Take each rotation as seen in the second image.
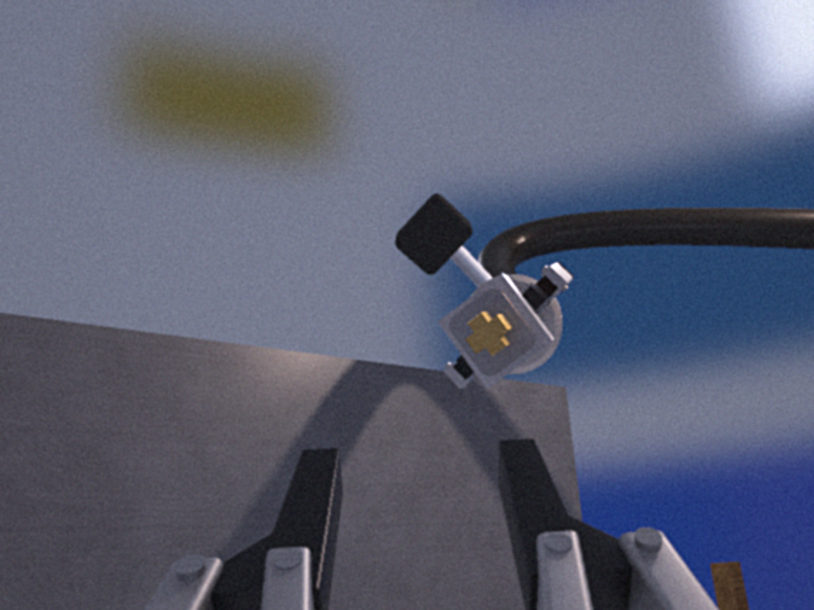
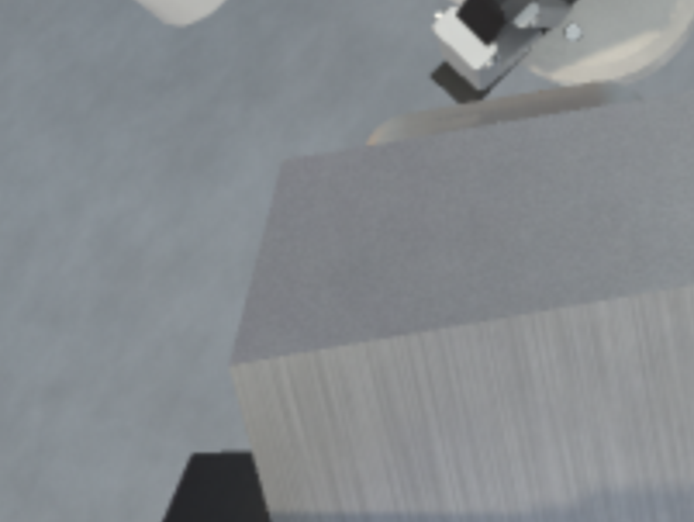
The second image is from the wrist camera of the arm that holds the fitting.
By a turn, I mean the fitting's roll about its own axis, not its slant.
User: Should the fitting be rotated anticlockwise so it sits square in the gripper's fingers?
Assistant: No

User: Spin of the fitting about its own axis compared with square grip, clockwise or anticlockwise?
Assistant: Anticlockwise
